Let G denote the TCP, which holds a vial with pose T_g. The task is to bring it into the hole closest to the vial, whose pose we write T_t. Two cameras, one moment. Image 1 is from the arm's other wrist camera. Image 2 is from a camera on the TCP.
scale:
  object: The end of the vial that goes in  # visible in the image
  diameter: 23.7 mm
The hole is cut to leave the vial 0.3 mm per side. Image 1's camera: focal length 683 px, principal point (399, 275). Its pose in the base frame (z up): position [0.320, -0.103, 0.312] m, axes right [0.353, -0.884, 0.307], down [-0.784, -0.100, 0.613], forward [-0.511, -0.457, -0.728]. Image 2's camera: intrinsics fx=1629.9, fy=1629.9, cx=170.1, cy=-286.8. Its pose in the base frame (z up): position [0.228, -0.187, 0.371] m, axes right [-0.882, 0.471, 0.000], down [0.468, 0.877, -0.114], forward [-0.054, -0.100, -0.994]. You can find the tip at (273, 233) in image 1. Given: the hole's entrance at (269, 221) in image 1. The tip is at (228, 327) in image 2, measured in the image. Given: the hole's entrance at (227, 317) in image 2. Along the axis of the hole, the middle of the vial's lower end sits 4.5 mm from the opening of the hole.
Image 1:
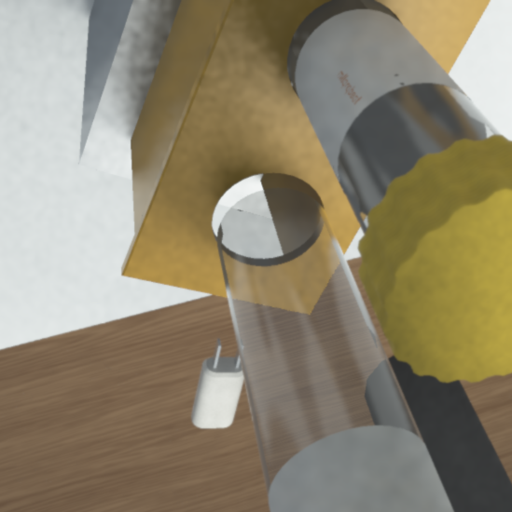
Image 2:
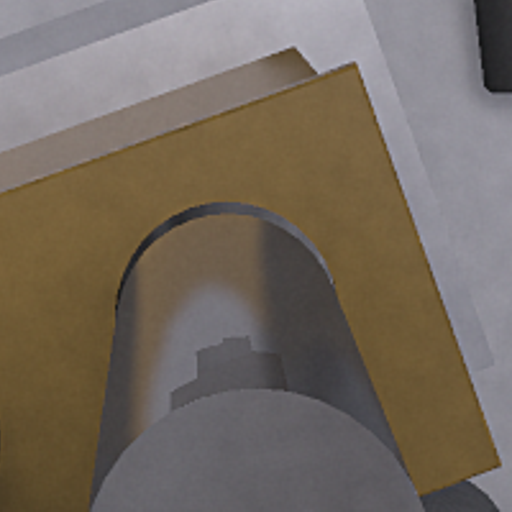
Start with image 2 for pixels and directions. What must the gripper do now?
It's lined up and straight, so push it straight in.
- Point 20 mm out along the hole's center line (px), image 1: (287, 278)
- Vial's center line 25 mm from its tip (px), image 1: (297, 310)
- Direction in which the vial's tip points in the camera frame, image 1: [-0.31, -0.61, 0.73]
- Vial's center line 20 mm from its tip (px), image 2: (235, 383)
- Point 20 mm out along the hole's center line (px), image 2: (234, 370)
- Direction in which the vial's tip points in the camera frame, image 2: [0.00, 0.11, 0.99]
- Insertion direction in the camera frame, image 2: [0.00, 0.11, 0.99]
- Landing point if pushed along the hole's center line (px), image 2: (226, 316)
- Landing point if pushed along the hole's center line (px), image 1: (270, 221)
